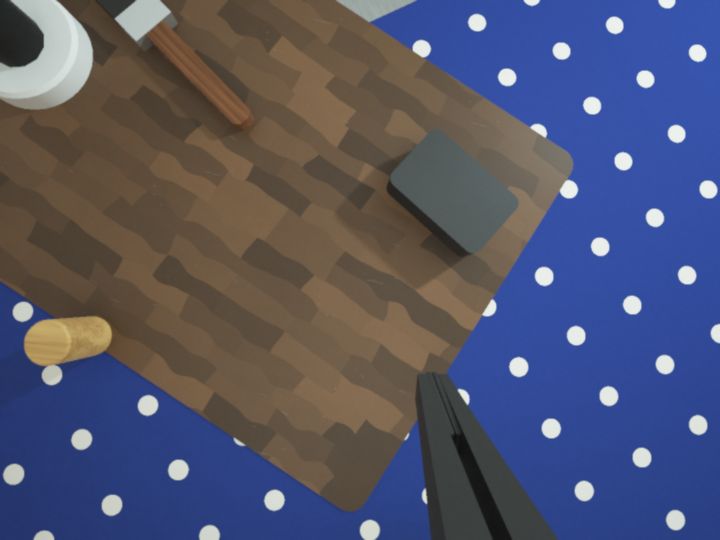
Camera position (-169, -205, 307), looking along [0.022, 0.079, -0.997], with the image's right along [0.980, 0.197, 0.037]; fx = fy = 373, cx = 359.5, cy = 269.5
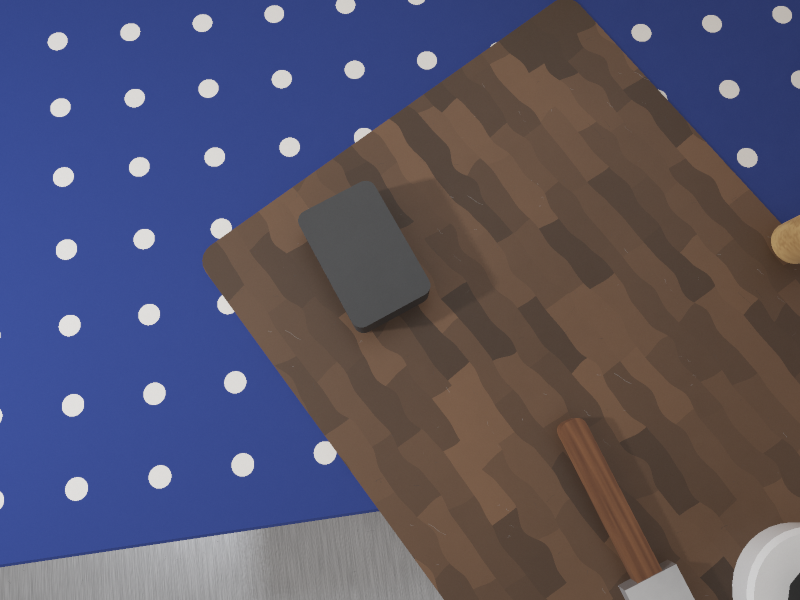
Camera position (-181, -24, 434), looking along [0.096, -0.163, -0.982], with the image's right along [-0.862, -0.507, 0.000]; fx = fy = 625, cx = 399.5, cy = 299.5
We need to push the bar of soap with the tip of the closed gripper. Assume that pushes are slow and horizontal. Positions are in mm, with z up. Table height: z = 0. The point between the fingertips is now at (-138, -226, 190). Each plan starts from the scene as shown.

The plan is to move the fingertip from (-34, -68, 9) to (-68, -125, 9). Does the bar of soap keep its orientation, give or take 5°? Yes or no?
No

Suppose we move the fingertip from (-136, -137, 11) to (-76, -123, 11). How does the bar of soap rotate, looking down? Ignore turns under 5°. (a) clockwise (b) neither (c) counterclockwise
c

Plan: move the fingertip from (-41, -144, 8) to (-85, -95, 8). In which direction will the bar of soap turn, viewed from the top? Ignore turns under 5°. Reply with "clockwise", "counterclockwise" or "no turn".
counterclockwise

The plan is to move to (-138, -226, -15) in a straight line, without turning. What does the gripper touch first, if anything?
The table

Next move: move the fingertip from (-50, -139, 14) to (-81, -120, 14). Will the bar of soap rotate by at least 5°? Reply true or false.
false

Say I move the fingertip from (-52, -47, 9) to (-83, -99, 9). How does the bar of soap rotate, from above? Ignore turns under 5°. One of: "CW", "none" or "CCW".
CW

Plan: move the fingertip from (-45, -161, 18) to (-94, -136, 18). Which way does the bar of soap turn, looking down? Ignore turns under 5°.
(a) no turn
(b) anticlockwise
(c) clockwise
c
